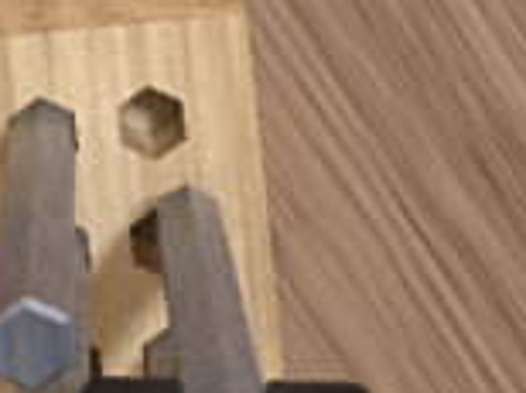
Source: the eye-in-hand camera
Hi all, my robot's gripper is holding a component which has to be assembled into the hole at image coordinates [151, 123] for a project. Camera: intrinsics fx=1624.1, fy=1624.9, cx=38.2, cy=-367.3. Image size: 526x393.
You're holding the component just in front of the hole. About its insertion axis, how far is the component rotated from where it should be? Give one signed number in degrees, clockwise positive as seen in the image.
+7°

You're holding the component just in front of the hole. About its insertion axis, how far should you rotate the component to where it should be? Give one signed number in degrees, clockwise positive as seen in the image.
-7°

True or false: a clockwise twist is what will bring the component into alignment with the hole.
False

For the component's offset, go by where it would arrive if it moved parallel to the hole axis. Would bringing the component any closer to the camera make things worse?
No

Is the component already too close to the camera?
No

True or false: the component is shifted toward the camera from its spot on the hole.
False

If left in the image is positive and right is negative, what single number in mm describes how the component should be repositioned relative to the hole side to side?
+1.6 mm
